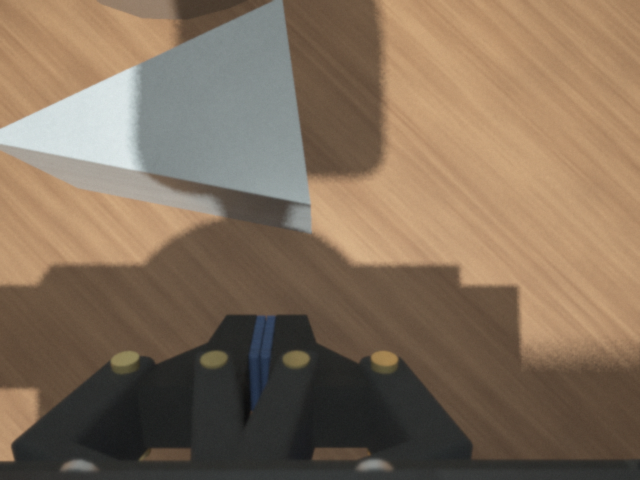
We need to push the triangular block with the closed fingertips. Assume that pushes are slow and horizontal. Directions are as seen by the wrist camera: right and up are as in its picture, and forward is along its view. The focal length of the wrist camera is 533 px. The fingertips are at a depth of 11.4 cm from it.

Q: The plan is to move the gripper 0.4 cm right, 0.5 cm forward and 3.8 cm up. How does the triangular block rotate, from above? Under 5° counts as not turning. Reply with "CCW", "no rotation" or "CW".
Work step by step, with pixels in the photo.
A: The push goes from [267, 341] to [286, 166].
In the photo, it goes mostly up.
The center of mass is at [212, 145]. Projected to the push's height, it's at [209, 140].
The push's line passes right of the center of mass.
Pushing up, right of the center of mass, turns it counterclockwise.
Answer: CCW

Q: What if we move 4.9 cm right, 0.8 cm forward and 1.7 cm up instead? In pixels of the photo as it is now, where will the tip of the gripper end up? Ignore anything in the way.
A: [486, 259]

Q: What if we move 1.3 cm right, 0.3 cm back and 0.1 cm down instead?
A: [329, 349]
